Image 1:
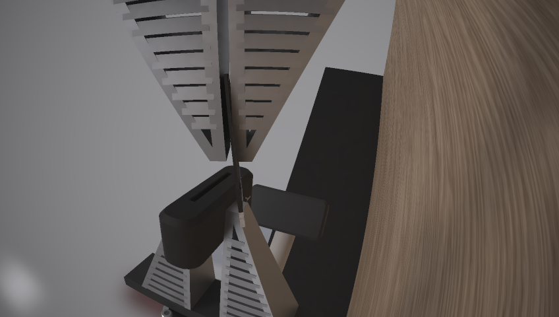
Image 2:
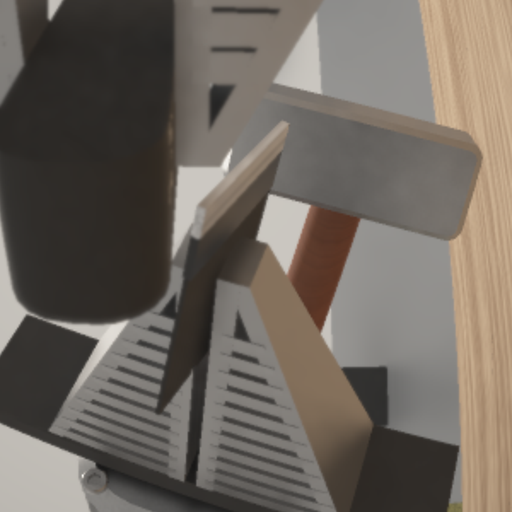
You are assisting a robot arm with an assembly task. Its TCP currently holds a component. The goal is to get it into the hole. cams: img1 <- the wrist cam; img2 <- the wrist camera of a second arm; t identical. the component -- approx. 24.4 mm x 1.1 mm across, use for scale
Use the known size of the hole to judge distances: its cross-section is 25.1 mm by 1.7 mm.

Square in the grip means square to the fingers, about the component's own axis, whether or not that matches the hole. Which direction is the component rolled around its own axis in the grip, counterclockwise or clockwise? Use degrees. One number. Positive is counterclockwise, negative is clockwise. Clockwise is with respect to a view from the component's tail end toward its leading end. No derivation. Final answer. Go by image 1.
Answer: 7
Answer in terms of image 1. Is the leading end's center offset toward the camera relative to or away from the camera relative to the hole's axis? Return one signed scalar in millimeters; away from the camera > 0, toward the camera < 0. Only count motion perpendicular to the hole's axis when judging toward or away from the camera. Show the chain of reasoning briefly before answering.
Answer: Image 1: leading end at (241, 204), hole at (213, 184)
Image 2: leading end at (248, 159), hole at (105, 191)
Let g be the gap along the axis, d the offset away from image 1's camera, and s the offset to the right in image 1
s ≈ 8.6 mm
In image 1 it looks -5.3 mm out along the axis: 0.9 g + 0.43 d - 0.02 s = -5.3
In image 2 it looks 16.8 mm across the axis (right is positive): -0.59 d + 0.81 s = 16.8
Solving: g = 2.3 mm, d = -16.7 mm
Answer: -16.7
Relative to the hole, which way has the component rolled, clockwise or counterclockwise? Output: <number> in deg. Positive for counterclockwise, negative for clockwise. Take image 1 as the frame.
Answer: 27
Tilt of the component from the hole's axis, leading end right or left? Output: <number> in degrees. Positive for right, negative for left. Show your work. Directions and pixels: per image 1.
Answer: Leading end at (241, 204)
30 mm back along its center line: (228, 93)
If it were straight, that would be at (248, 93)
The difference has a component of 19.0 px left
At about 4.09 px/mm, that's 19.0 / 4.09 = 4.6 mm
Its tail end leans asin(4.6 / 30) = 9° that way, so its leading end points right
Answer: 9
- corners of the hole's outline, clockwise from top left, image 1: (189, 199), (228, 171), (232, 172), (194, 201)
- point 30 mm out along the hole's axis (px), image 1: (215, 93)
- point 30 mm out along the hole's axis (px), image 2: (121, 389)
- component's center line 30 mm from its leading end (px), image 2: (204, 337)
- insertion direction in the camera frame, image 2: [0.02, -0.86, -0.50]
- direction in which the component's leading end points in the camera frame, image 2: [0.18, -0.84, -0.52]
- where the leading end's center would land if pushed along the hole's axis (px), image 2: (249, 142)
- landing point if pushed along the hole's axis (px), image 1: (241, 211)
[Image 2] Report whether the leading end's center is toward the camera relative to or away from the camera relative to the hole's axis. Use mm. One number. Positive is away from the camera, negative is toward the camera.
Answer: 10.4
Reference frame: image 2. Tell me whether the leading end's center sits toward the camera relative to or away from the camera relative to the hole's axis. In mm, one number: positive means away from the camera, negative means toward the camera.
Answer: 10.4
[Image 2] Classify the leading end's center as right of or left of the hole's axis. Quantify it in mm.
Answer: right, 15.7 mm
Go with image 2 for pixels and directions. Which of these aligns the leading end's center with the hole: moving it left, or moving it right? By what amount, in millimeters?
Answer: left, 15.7 mm
